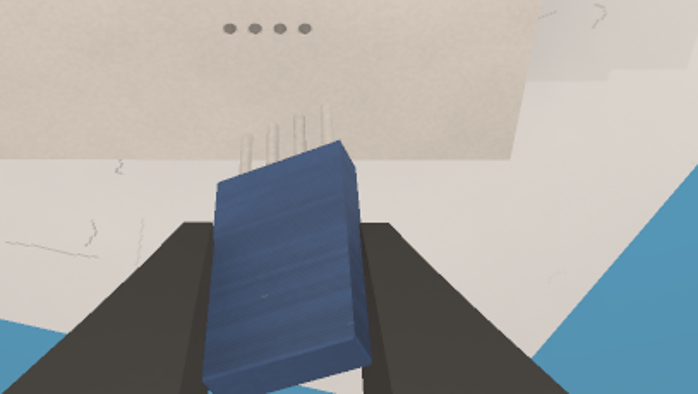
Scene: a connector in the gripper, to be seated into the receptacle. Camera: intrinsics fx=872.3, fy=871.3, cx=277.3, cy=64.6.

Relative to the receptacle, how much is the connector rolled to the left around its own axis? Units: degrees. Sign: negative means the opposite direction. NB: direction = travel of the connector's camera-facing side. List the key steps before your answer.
Across its tip, its midline runs from (242, 137) to (330, 105)
Matched to the receptacle, that would run from (237, 121) to (334, 121)
So it's rolled about 25° to the left
Final answer: +25

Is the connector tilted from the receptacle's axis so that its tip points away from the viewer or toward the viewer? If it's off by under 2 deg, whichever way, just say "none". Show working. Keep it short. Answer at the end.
If it were straight, the connector would be seen about 39° from end-on
It's seen about 39° from end-on
Its tail end leans 39 - 39 = 0°
Final answer: none

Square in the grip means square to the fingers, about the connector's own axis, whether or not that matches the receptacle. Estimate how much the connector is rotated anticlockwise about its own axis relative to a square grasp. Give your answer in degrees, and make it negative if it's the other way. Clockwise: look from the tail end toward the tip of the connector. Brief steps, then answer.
Across its tip, its midline runs from (242, 137) to (330, 105)
Square in the fingers, that would run from (237, 121) to (334, 121)
So it's rolled about 25° anticlockwise
Final answer: +25

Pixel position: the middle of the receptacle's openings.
(267, 29)

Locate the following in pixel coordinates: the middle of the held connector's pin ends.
(286, 121)

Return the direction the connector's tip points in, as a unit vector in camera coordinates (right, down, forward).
[0.01, -0.58, 0.81]

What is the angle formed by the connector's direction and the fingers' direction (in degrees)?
7 deg

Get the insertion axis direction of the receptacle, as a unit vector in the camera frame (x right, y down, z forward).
[0.01, -0.58, 0.81]

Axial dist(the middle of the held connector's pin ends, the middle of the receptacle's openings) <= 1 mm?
no

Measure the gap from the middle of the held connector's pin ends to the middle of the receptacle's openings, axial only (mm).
20.4 mm

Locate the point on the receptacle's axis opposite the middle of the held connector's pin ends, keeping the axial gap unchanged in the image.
(264, 122)

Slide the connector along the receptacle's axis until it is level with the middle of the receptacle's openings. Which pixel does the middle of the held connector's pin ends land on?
(286, 29)

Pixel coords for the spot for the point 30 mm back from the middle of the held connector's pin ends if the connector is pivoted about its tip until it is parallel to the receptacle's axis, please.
(285, 326)

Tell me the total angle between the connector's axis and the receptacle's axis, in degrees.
0 deg
